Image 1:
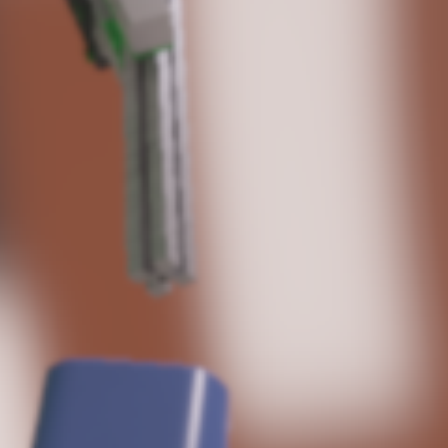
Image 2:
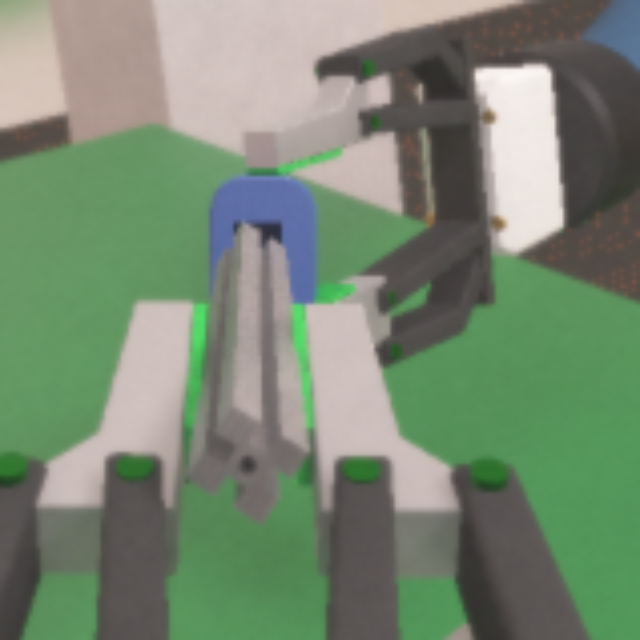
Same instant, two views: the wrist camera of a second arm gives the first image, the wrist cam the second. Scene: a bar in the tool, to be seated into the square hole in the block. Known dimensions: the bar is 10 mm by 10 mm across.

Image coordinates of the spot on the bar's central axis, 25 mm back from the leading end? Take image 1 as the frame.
(158, 181)
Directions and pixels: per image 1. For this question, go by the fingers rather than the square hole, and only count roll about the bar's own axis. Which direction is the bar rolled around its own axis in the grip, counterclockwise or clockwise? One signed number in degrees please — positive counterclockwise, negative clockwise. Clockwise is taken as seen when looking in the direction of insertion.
-32
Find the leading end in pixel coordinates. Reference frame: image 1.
(161, 278)
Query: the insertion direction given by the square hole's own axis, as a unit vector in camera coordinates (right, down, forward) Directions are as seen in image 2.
[0.02, 0.08, 1.00]
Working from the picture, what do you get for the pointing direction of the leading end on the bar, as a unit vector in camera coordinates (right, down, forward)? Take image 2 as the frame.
[0.02, -0.06, 1.00]
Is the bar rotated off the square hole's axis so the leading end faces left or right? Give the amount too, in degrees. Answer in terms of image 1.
8° right
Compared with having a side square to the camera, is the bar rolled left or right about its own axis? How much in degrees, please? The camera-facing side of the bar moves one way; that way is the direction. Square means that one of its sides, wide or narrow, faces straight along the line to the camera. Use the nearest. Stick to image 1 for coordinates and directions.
Unclear from this view: somewhere between 64° left and 30° left. I'd look again from closer, or from another side.
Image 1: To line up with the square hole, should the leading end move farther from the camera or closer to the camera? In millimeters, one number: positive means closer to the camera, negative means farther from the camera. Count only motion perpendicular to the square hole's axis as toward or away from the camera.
1.4
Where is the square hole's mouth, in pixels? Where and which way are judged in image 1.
(143, 396)
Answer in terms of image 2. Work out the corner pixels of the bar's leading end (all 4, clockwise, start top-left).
(243, 221), (285, 247), (258, 288), (216, 262)
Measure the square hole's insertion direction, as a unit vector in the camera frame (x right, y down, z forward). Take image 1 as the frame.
[-0.15, 0.83, -0.54]
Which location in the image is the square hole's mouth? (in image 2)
(257, 246)
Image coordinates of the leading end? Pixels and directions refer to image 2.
(251, 255)
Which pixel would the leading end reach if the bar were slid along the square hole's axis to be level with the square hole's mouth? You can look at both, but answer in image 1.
(144, 399)
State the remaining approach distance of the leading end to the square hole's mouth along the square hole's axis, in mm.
27.3 mm
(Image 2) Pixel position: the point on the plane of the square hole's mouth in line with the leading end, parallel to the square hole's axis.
(251, 246)
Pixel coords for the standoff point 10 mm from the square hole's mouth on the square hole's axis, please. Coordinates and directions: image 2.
(257, 249)
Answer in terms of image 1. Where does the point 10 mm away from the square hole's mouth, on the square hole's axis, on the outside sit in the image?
(150, 349)
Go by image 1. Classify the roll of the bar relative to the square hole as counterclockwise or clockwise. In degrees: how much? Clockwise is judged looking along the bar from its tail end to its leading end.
32° clockwise
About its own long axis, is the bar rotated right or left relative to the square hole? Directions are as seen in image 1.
left
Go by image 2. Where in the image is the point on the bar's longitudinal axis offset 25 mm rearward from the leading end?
(250, 285)
